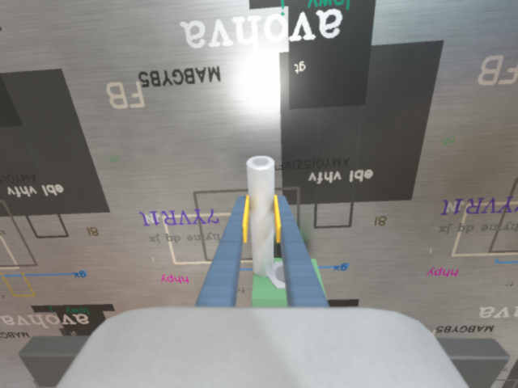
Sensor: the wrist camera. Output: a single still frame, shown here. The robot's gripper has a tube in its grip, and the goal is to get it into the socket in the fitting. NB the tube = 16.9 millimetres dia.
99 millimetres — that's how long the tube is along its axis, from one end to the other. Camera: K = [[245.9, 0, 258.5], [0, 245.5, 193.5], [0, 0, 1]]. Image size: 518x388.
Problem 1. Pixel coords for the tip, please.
(263, 268)
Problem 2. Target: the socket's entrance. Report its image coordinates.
(287, 273)
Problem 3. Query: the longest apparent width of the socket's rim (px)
26 px
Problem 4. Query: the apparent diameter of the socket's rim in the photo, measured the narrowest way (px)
18 px
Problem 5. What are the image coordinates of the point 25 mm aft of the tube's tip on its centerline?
(262, 247)
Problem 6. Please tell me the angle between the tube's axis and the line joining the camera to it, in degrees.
38 degrees
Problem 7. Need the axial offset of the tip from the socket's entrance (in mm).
2 mm
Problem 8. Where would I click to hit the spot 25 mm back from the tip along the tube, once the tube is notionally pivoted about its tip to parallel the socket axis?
(263, 243)
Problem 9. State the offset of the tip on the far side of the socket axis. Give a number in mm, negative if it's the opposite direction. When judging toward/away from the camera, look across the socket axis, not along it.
3
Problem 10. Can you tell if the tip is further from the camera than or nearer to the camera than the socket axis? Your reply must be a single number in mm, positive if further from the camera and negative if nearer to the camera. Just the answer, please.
3
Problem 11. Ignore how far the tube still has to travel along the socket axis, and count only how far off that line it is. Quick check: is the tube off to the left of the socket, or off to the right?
It's off to the left.
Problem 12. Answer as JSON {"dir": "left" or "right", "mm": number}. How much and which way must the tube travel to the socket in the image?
{"dir": "right", "mm": 20}
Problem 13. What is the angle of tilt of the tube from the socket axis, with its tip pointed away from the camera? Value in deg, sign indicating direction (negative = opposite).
11
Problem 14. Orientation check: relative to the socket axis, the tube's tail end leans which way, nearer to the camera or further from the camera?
nearer
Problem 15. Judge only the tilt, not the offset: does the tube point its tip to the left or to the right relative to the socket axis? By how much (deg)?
0 degrees
